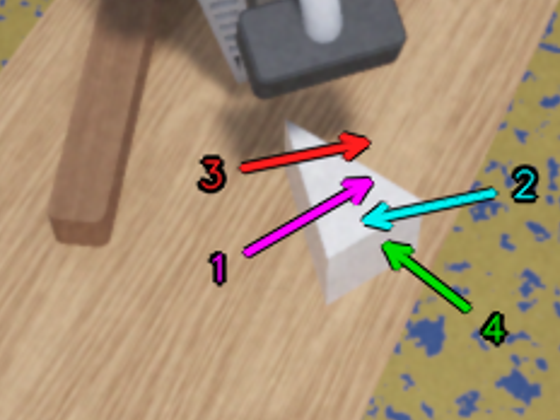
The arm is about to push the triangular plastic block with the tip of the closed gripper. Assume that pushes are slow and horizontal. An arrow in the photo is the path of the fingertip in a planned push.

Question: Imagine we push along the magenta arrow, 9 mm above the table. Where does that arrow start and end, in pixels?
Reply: From (247, 252) to (367, 182)

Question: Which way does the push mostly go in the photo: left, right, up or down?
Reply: right

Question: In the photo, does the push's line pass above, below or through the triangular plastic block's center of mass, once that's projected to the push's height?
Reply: Above it

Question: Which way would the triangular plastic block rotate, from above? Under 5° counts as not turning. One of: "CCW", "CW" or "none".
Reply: CW
